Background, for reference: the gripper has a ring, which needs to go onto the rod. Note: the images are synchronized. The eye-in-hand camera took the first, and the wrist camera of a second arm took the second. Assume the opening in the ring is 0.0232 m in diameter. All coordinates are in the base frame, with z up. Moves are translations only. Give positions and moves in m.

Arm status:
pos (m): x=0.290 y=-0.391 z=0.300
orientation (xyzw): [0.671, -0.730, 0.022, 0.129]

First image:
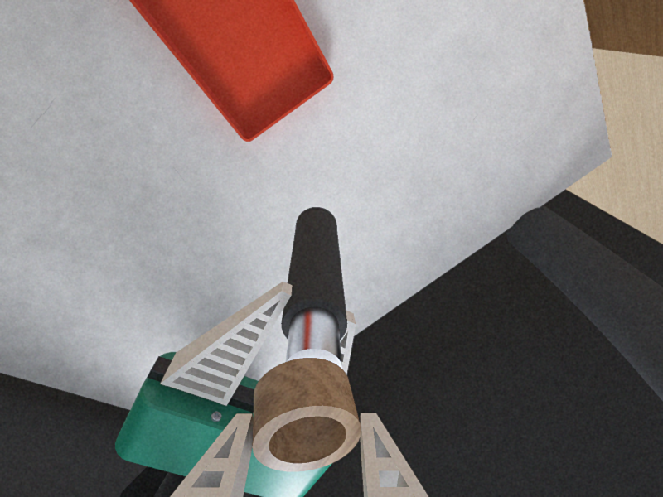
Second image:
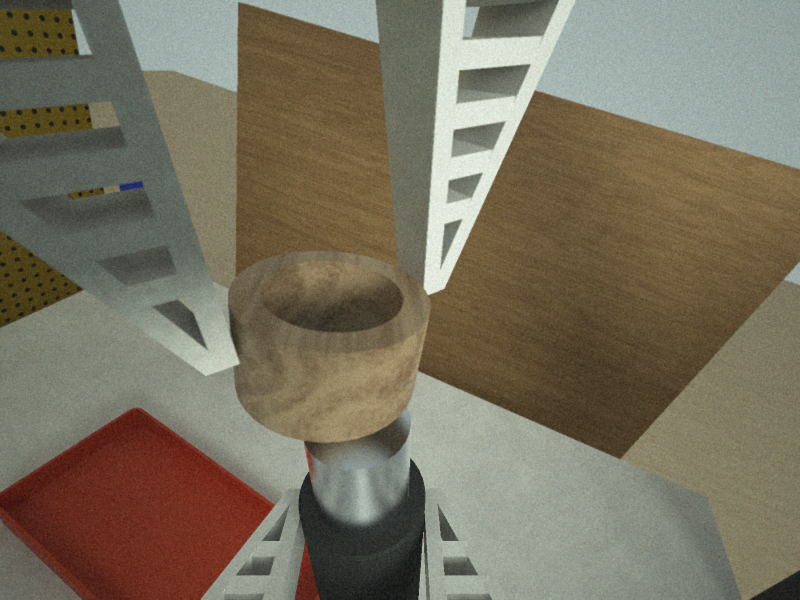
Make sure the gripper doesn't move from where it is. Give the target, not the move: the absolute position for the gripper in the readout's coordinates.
x=0.290 y=-0.391 z=0.300
